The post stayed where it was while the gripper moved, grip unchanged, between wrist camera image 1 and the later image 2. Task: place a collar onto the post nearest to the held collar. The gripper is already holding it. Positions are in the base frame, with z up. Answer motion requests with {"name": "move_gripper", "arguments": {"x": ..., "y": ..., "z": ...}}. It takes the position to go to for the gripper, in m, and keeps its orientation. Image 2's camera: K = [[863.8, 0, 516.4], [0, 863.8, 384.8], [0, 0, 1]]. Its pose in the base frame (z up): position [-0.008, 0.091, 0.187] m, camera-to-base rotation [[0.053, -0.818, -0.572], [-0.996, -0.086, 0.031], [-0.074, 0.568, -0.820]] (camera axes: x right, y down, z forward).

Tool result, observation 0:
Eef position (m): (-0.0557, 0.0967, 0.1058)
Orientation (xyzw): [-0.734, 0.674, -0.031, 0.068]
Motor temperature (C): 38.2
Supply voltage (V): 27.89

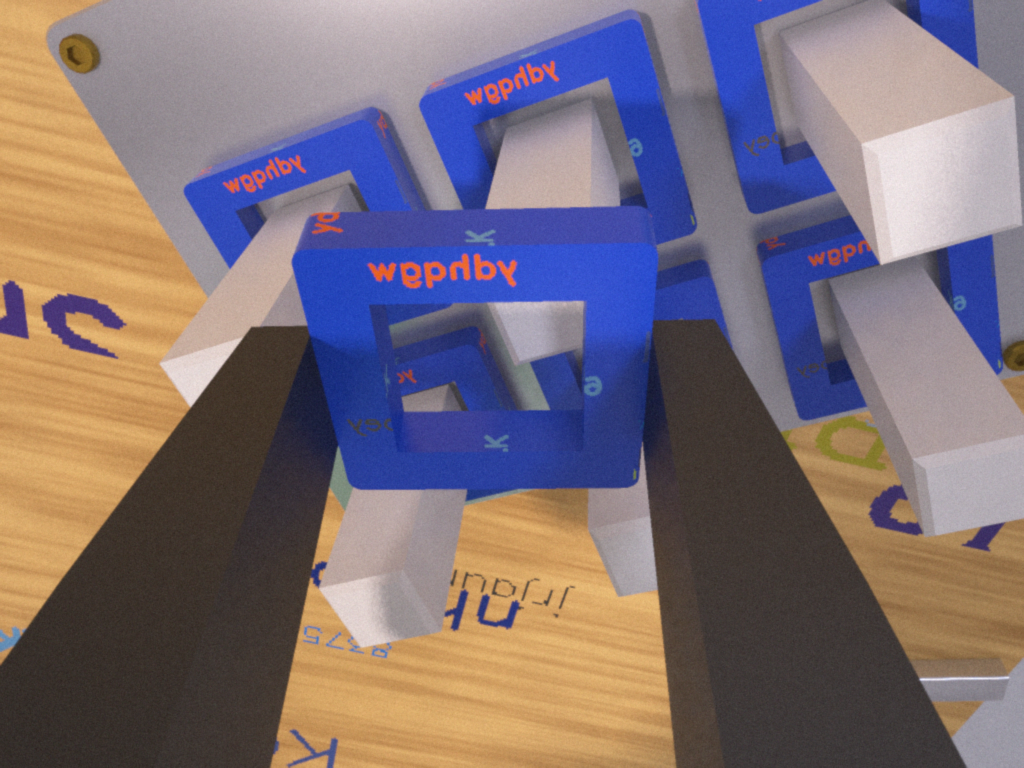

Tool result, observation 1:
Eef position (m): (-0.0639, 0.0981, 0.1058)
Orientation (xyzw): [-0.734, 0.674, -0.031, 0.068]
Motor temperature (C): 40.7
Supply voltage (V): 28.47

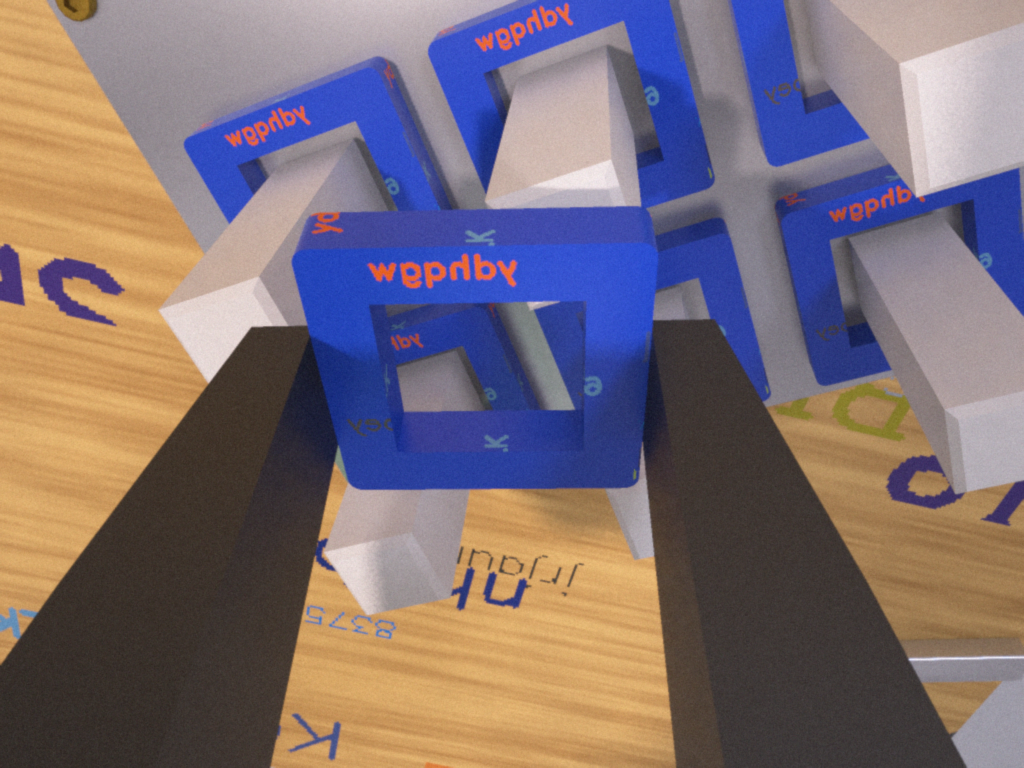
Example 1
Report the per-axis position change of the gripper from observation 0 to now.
(-0.0082, 0.0014, 0.0000)
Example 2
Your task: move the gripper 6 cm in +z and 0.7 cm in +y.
{"name": "move_gripper", "arguments": {"x": -0.0639, "y": 0.1051, "z": 0.1658}}
